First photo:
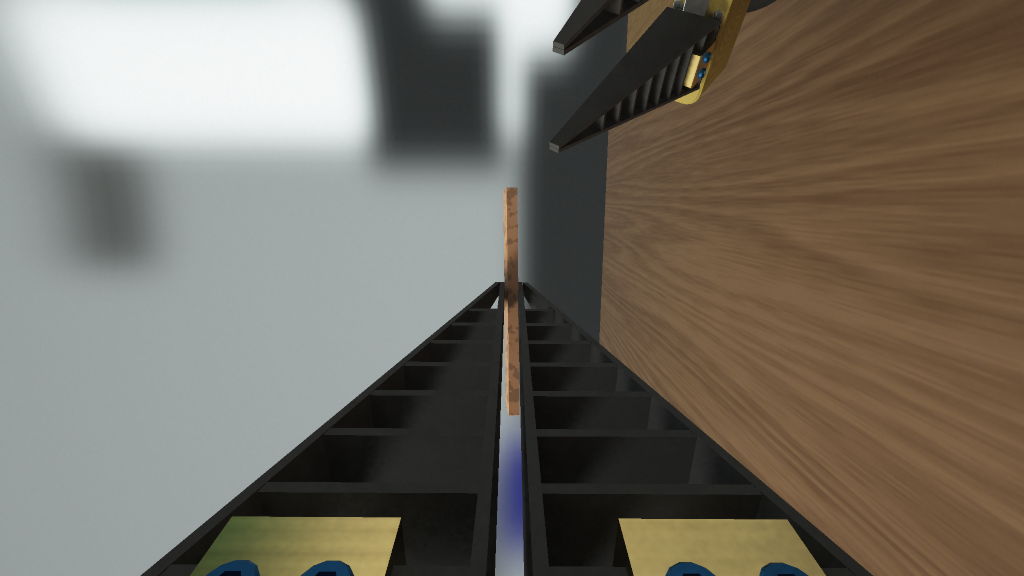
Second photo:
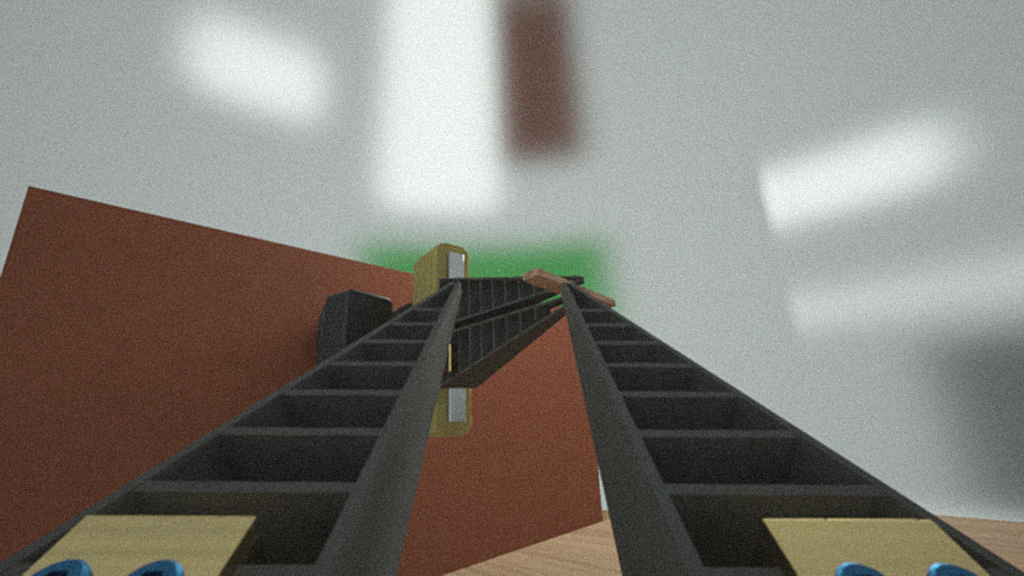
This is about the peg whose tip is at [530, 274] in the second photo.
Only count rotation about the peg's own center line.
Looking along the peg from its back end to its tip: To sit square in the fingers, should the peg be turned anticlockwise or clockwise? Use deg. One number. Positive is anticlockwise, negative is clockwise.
+9
